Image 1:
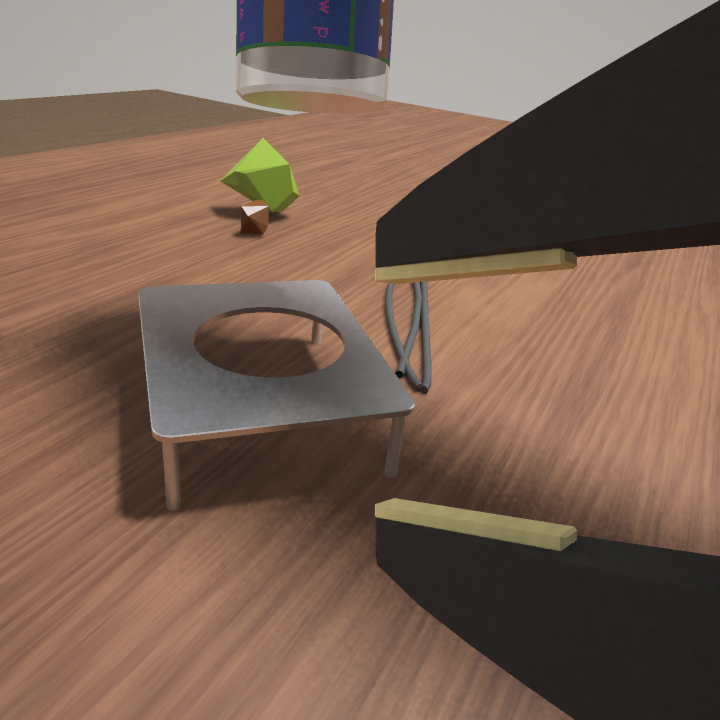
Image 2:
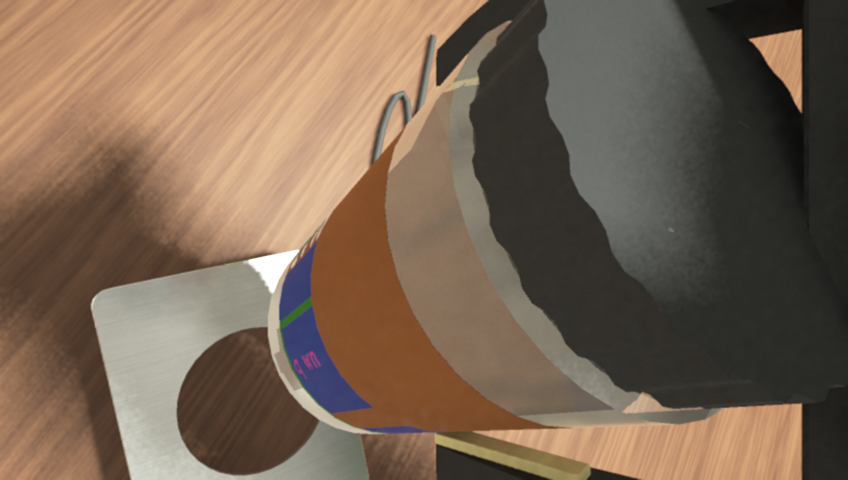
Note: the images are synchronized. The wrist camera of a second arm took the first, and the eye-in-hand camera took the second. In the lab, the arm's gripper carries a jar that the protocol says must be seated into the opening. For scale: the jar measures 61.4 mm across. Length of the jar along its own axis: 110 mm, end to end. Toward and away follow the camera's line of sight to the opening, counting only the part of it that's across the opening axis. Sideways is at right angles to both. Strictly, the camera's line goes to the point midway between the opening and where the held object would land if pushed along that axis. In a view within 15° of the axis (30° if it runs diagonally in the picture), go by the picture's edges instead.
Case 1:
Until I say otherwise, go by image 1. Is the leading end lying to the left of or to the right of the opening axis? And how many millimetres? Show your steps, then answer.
Leading end at (312, 103), opening at (270, 338)
Gap along the axis ≈ 89.2 mm
Pushed straight in, it lands at (301, 302)
Its miss has a component of 28.8 px right
Scale that way ≈ 2.24 px/mm
Offset = 28.8 / 2.24 = 12.9 mm
Answer: Right, 12.9 mm

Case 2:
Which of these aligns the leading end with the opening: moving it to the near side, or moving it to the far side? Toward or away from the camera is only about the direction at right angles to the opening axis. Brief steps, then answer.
Image 1: leading end at (312, 103), opening at (270, 338)
Image 2: leading end at (370, 325), opening at (256, 399)
Let g be the gap along the axis, d the offset away from image 1's camera, and s the offset to the right in image 1
s ≈ 12.9 mm
In image 1 it looks 96.8 mm out along the axis: 0.88 g + 0.47 d - 0.01 s = 96.8
In image 2 it looks 8.8 mm out along the axis: 0.3 g - 0.69 d + 0.66 s = 8.8
Solving: g = 89.6 mm, d = 38.5 mm
Answer: Near side

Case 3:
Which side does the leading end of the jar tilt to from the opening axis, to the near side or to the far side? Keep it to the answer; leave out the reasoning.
Near side

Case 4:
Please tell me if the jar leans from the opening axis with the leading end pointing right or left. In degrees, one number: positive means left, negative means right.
-1
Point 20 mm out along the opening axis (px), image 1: (271, 295)
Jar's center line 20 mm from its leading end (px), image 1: (314, 50)
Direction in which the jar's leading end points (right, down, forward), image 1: [-0.05, 0.97, 0.24]
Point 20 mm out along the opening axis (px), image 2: (267, 410)
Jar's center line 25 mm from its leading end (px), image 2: (407, 306)
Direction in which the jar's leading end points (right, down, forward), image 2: [-0.48, 0.33, 0.81]
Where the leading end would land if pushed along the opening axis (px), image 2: (289, 310)
